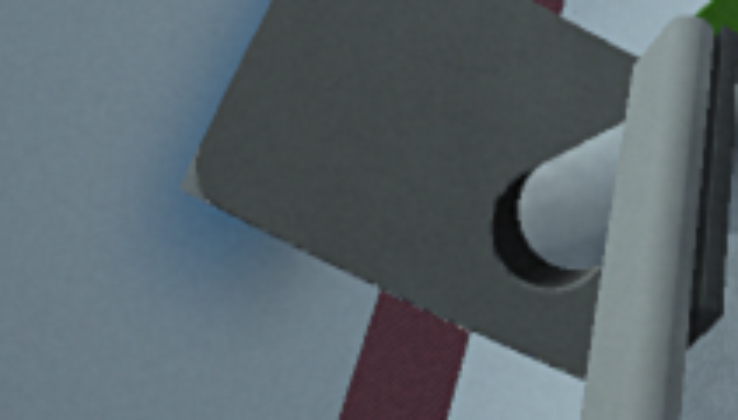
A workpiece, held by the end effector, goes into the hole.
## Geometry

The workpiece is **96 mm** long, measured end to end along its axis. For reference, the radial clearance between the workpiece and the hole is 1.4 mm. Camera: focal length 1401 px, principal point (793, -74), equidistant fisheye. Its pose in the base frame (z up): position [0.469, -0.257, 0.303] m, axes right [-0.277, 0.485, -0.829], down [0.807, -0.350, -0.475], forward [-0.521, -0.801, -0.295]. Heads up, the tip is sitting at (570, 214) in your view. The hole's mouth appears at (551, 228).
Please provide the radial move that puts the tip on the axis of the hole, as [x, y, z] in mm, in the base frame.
[0.8, -0.2, -3.7]
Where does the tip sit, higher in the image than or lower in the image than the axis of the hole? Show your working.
Tip at (570, 214), hole at (551, 228)
Gap along the axis ≈ 21.5 mm
Pushed straight in, it lands at (532, 213)
Its miss has a component of 14.3 px toward the top of the picture
Scale that way ≈ 6.33 px/mm
Offset = 14.3 / 6.33 = 2.3 mm
Answer: Higher
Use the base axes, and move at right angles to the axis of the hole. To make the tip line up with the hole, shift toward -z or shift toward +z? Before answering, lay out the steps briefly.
Move to the right ≈ 3.1 mm, along [-0.40, 0.08, -0.92]
Move toward the bottom of the picture ≈ 2.3 mm, along [0.90, -0.17, -0.40]
z: 3.1 × -0.92 + 2.3 × -0.4 = -3.8 mm
Answer: -z
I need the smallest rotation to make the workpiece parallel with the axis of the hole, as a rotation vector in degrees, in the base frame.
[-1, 0, -6]
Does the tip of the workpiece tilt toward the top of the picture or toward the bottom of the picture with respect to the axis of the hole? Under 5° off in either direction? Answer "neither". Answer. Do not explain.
Down
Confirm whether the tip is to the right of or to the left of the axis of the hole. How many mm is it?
Left, 3.1 mm
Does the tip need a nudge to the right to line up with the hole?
Yes
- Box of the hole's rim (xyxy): [492, 168, 608, 288]
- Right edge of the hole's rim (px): (608, 229)
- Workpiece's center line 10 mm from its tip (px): (592, 206)
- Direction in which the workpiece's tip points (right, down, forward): [-0.44, 0.30, 0.85]
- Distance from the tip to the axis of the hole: 3.8 mm
